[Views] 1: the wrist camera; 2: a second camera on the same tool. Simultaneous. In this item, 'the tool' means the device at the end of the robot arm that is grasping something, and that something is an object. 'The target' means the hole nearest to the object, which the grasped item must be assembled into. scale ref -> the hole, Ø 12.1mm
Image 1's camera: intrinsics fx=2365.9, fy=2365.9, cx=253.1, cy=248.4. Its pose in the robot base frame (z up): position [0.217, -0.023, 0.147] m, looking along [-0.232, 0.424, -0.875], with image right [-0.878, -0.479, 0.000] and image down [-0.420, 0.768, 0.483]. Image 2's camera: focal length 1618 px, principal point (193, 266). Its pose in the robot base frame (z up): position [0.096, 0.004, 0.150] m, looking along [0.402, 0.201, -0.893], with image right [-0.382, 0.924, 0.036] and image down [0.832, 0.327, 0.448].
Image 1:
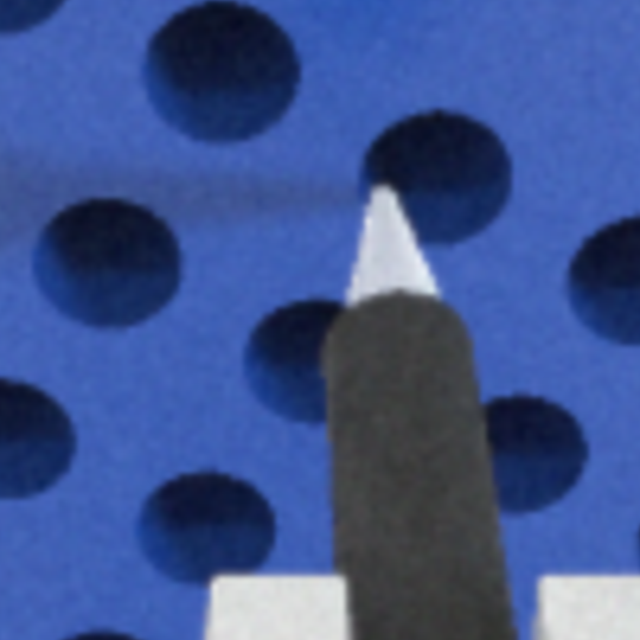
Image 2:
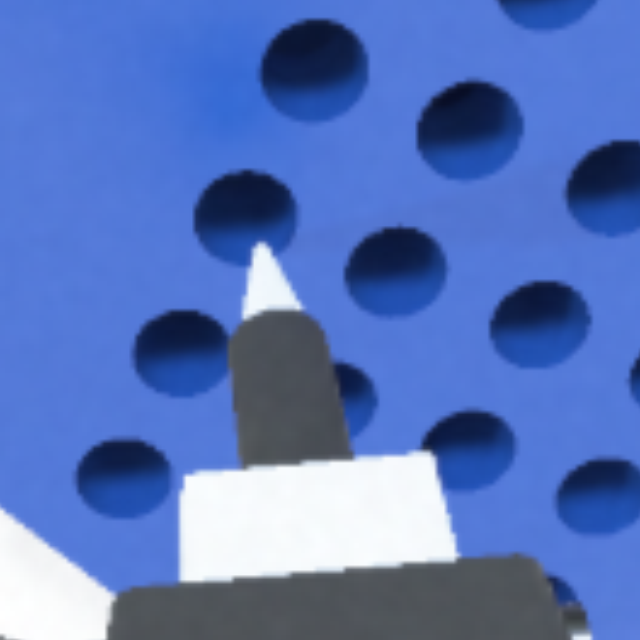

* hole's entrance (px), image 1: (436, 179)
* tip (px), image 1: (382, 196)
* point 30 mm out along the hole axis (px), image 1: (466, 385)
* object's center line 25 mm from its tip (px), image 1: (399, 364)
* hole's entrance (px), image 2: (246, 218)
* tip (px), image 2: (261, 250)
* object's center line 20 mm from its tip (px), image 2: (275, 335)
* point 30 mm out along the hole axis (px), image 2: (265, 348)
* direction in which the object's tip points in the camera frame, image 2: [-0.04, -0.45, 0.89]
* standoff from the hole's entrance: 0 mm
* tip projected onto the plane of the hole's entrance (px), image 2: (261, 250)
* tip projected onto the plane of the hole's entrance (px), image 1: (382, 195)
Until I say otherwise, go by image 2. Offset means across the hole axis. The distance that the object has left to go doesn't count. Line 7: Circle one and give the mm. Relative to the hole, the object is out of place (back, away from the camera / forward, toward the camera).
Back, away from the camera, 4 mm
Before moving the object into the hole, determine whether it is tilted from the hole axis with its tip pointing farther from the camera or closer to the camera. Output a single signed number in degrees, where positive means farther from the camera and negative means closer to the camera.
0.0
